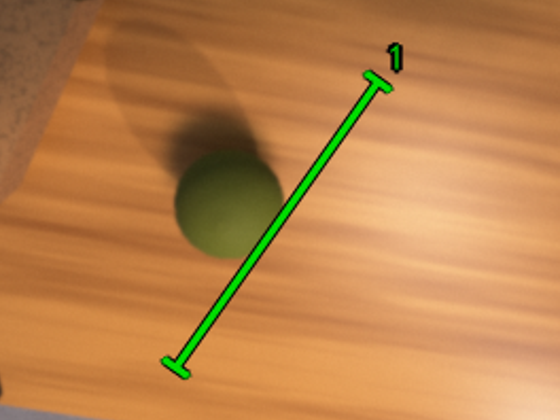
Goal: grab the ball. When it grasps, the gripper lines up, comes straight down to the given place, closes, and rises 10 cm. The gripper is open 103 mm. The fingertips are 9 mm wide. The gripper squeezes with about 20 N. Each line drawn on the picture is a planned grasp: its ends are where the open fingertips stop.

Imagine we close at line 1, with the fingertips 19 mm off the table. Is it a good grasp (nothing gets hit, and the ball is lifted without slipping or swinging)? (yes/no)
no
